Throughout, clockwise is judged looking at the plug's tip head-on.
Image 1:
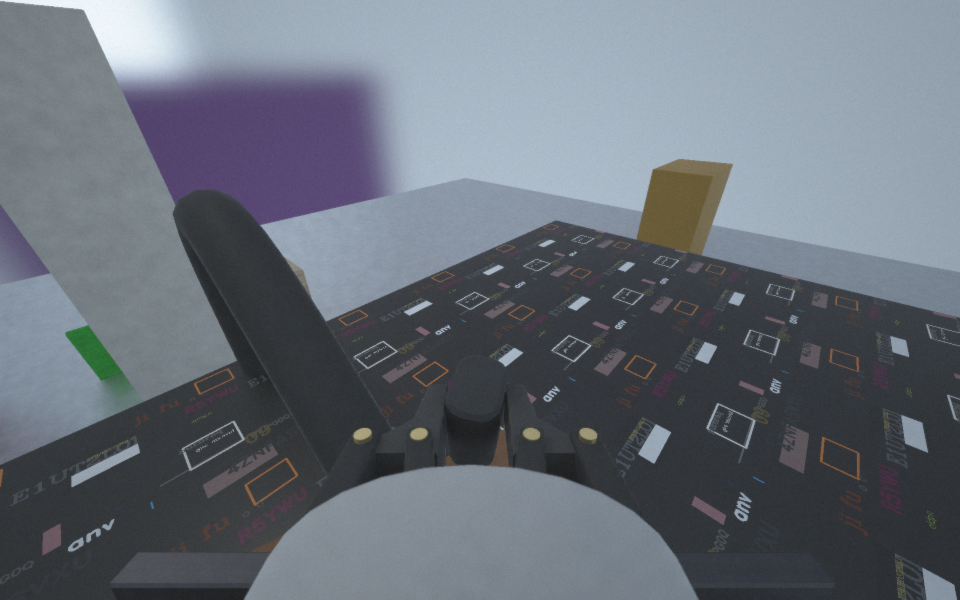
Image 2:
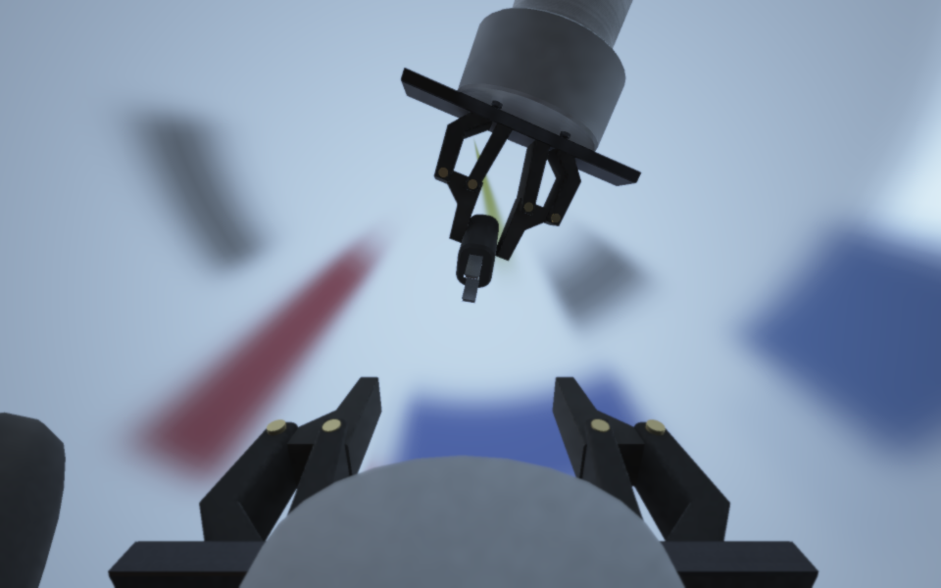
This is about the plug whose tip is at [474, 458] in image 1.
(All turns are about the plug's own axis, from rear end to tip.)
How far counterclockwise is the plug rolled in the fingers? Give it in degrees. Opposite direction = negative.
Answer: 14
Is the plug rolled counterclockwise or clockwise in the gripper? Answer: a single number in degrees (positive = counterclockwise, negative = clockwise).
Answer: 14
